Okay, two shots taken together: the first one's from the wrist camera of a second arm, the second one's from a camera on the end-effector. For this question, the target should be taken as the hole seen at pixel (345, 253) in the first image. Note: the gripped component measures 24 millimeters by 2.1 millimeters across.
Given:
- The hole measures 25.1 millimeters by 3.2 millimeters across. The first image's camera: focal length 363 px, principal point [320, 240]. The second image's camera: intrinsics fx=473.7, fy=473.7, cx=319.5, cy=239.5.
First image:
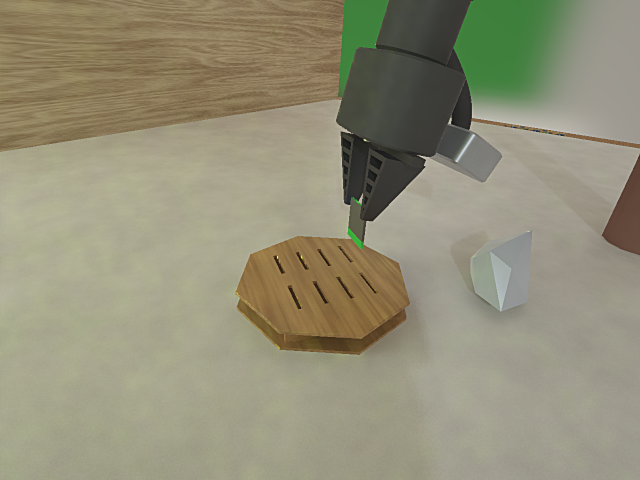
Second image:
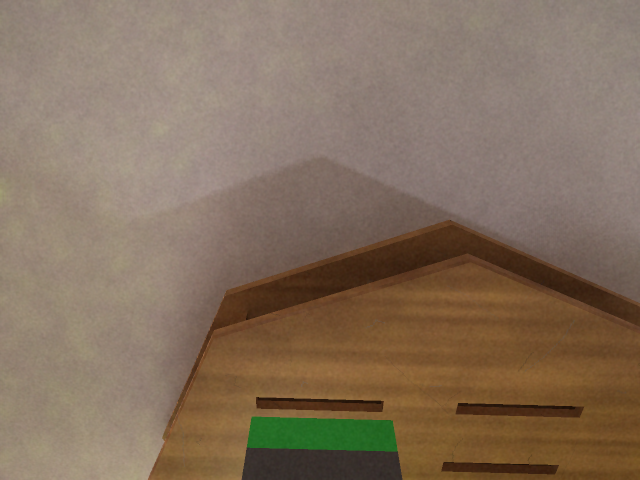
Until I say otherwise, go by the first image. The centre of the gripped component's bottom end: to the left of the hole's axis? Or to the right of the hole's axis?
right
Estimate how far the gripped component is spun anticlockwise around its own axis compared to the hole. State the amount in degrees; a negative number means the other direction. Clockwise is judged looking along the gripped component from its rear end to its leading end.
0
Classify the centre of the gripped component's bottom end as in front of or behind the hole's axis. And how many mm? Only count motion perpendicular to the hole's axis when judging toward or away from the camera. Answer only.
behind, 3.2 mm
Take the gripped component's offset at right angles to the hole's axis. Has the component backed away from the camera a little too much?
Yes
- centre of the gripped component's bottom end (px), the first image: [355, 241]
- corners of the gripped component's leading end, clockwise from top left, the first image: [347, 234], [349, 234], [363, 248], [360, 249]
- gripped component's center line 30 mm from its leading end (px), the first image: [358, 205]
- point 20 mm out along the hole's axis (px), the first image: [347, 231]
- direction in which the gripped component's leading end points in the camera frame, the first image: [-0.05, 0.87, 0.49]
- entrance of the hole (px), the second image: [319, 404]
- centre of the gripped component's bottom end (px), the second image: [322, 421]
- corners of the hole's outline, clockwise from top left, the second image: [255, 397], [383, 400], [382, 412], [256, 408]
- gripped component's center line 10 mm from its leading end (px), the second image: [322, 475]
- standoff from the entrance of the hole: 10.2 mm
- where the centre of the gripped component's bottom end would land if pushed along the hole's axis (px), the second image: [322, 378]
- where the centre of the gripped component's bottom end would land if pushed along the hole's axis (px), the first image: [353, 252]
